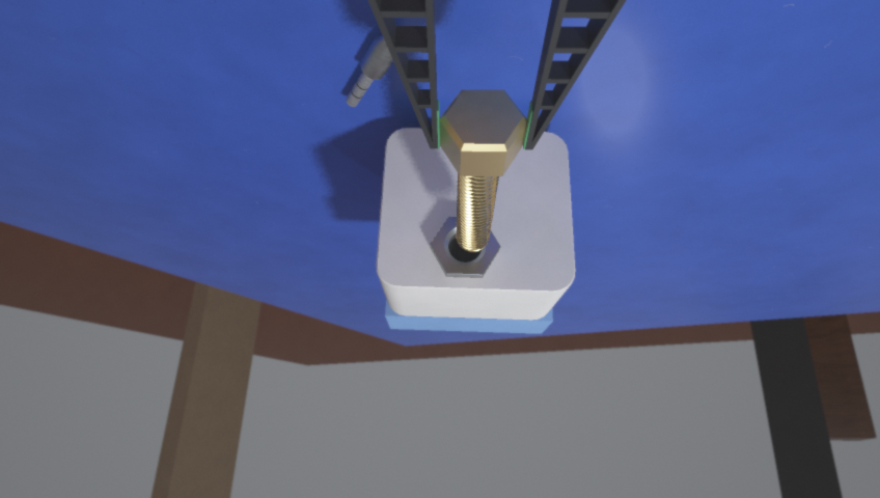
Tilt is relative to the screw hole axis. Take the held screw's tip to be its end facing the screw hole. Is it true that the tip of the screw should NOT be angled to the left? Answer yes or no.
no

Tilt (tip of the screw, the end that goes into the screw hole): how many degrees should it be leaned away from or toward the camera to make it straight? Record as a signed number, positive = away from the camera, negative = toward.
4°

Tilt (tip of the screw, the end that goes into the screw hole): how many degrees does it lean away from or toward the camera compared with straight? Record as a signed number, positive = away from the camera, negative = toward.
-4°

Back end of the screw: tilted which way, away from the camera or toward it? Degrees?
Away from the camera, 4°

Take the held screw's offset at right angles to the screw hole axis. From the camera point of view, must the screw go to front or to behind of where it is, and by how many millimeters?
To front, 1.2 mm

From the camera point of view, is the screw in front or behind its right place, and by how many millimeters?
Behind, 1.2 mm

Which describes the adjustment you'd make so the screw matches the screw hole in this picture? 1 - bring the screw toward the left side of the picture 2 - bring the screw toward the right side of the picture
1
